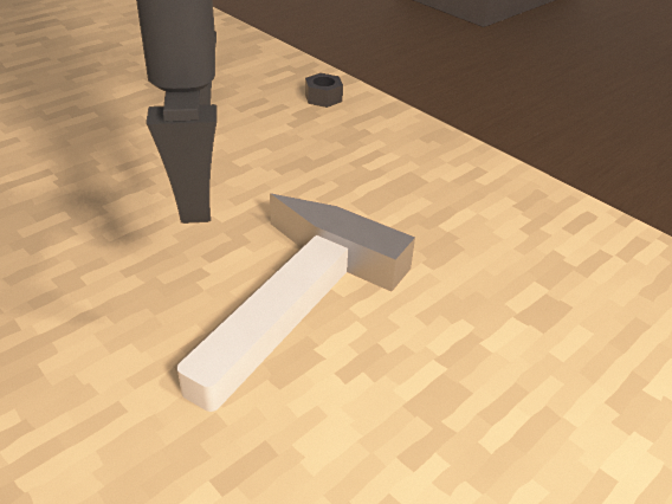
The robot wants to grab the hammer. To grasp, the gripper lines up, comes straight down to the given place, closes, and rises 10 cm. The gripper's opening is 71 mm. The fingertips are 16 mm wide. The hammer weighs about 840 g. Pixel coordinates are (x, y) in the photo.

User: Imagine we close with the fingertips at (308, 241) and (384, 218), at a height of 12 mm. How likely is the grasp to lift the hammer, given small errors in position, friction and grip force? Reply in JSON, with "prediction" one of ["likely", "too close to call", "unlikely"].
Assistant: {"prediction": "too close to call"}
